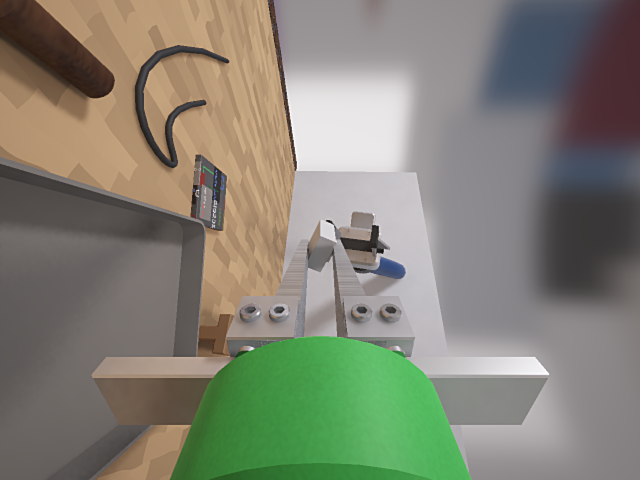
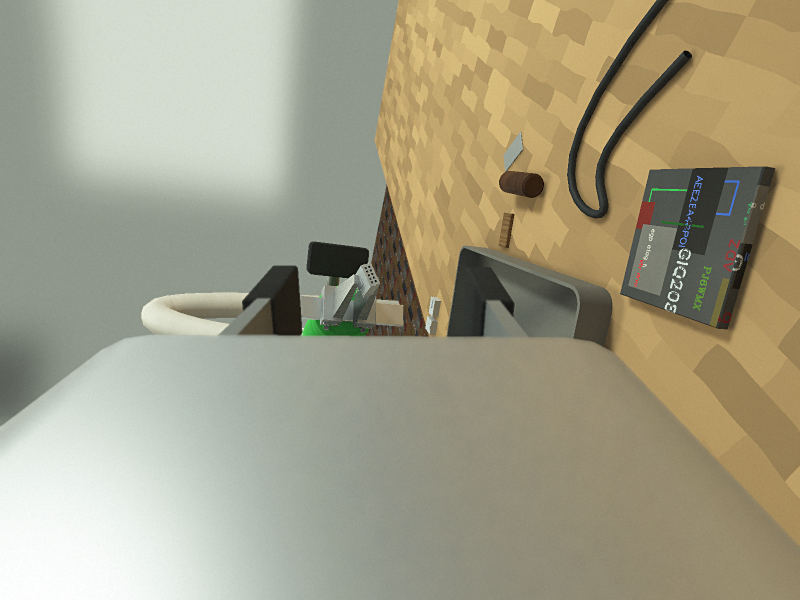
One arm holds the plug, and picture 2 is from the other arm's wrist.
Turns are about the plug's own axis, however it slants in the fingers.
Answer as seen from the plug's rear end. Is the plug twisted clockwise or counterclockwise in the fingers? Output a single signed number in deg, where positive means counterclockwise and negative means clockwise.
-25.0

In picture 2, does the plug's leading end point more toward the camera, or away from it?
toward
